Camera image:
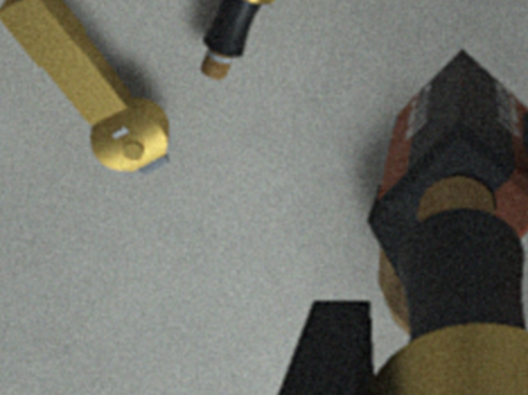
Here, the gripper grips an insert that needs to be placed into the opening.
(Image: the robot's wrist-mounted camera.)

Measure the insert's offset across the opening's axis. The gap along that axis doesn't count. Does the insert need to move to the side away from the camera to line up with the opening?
Yes
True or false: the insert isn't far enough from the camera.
True
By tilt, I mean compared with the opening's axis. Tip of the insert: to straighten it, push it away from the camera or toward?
Away
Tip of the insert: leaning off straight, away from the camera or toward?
Toward
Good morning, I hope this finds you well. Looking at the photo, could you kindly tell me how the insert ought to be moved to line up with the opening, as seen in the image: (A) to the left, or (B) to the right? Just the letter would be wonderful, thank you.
B
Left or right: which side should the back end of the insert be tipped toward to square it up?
Left
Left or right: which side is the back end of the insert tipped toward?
Right
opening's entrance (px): (461, 203)
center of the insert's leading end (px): (456, 206)
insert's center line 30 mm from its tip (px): (468, 343)
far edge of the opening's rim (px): (460, 233)
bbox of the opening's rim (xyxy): [429, 174, 494, 232]
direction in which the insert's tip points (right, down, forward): [-0.08, -0.48, 0.87]
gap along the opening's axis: 28 mm
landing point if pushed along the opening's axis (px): (459, 138)
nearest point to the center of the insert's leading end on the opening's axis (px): (459, 281)
